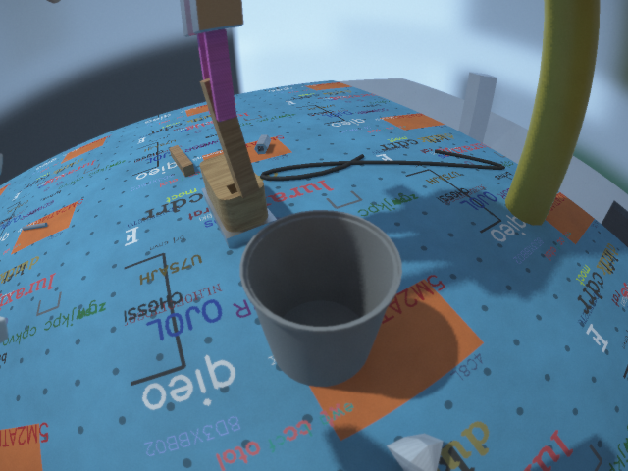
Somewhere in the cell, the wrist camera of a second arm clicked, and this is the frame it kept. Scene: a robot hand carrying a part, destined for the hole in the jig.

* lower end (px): [248, 190]
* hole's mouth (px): [237, 187]
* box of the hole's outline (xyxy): [226, 180, 249, 194]
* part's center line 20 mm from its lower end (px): [239, 163]
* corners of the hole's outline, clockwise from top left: [226, 186], [243, 180], [249, 188], [231, 194]
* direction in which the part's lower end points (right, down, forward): [0.16, 0.72, 0.68]
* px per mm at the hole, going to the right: 1.5
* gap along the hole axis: 2.7 mm
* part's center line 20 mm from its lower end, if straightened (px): [243, 163]
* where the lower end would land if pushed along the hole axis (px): [248, 194]
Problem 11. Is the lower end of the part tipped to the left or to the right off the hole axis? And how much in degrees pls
8° right
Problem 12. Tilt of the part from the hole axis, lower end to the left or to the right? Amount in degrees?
8° right
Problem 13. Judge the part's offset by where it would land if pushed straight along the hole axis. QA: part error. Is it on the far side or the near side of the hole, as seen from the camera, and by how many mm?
Near side, 12.1 mm
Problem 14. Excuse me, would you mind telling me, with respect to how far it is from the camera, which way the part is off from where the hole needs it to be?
Too near the camera
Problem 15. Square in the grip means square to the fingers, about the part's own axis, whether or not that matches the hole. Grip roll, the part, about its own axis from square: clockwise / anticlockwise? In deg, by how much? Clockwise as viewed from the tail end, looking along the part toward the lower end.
0°
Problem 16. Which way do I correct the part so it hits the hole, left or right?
left
